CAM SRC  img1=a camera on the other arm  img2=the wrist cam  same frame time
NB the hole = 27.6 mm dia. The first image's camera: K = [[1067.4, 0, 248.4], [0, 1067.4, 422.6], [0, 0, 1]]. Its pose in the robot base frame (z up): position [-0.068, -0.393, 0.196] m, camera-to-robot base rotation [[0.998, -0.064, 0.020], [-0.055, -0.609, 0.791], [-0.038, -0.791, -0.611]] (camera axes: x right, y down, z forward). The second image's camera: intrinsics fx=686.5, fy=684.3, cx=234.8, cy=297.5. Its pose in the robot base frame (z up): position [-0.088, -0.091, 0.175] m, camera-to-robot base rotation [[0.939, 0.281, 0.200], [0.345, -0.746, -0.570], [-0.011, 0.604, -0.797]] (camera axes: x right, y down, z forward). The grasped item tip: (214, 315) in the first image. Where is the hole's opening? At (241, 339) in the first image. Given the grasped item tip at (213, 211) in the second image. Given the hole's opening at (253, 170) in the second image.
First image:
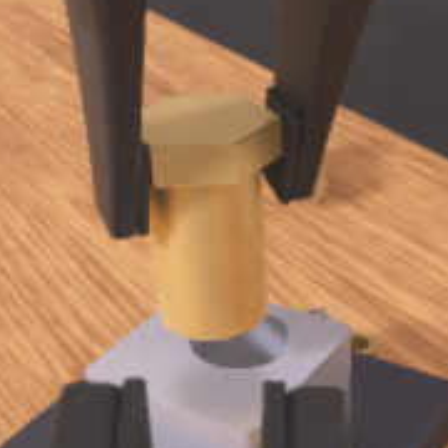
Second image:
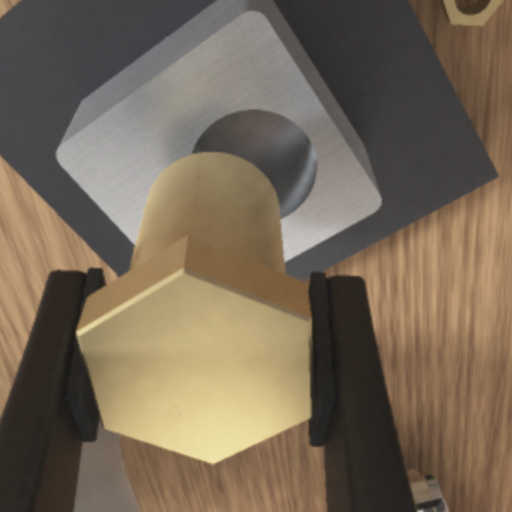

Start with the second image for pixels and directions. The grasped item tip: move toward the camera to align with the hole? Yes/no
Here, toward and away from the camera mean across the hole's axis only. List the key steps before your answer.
The second image: leading end at (213, 211), hole at (253, 170)
The first image: leading end at (214, 315), hole at (241, 339)
Let g be the gap along the axis, d the offset away from the second image's camera, and s the offset to the right in the second image
s ≈ -8.3 mm
In the second image it looks 8.1 mm out along the axis: 0.45 g + 0.89 d + 0.05 s = 8.1
In the first image it looks 6.2 mm out along the axis: 0.84 g - 0.51 d + 0.19 s = 6.2
Solving: g = 11.5 mm, d = 3.7 mm
=> Yes
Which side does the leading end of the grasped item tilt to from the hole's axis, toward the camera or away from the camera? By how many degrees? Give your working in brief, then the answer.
If it were straight, the grasped item would be seen about 30° from end-on
It's seen about 28° from end-on
Its rear end leans 30 - 28 = 2° toward the camera, so its leading end points away from the camera
=> Away, 2°
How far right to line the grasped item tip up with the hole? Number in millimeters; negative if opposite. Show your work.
Leading end at (213, 211), hole at (253, 170)
Gap along the axis ≈ 11.6 mm
Pushed straight in, it lands at (215, 184)
Its miss has a component of 37.8 px left
Scale that way ≈ 4.58 px/mm
Offset = 37.8 / 4.58 = 8.3 mm
=> 8.3
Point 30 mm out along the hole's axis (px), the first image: (236, 238)
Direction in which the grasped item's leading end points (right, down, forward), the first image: [0.05, 0.81, 0.58]
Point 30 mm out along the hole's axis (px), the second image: (254, 245)
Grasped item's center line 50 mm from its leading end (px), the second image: (200, 371)
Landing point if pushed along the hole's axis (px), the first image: (217, 353)
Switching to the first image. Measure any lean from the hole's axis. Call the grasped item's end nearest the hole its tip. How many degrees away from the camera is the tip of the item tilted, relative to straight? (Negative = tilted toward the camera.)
-2°
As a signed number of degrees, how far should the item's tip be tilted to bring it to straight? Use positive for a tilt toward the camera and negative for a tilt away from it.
-2°
